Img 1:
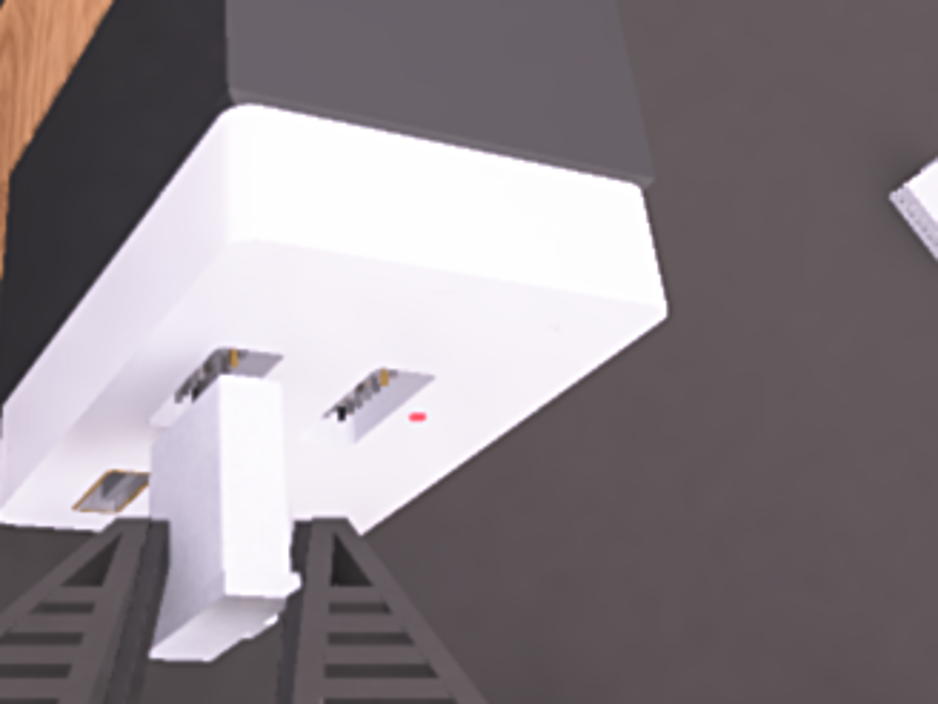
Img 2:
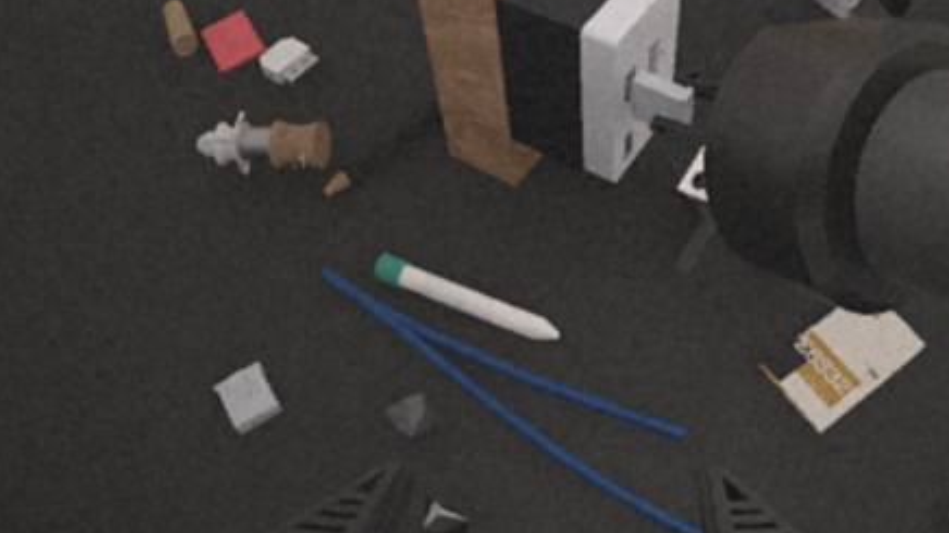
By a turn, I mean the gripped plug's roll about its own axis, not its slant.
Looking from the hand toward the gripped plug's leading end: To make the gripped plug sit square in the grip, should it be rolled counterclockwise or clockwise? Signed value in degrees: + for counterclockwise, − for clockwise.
+27.7
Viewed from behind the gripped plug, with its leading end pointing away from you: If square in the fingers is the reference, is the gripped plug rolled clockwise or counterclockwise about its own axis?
clockwise
